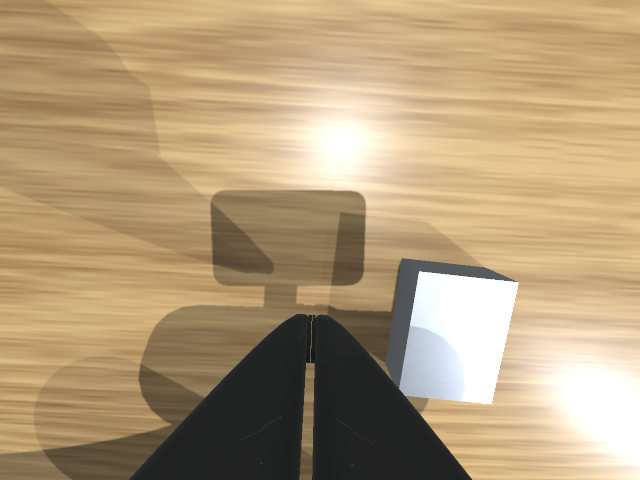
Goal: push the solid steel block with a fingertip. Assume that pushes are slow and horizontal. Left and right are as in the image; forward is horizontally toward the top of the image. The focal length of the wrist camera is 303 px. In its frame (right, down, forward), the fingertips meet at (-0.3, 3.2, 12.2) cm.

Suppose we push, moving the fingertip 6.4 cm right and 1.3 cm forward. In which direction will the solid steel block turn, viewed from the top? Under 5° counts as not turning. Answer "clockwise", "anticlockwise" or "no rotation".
clockwise

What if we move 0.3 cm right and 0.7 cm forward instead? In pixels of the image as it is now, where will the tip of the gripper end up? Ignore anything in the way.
(318, 304)

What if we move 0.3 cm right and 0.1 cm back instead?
(319, 321)
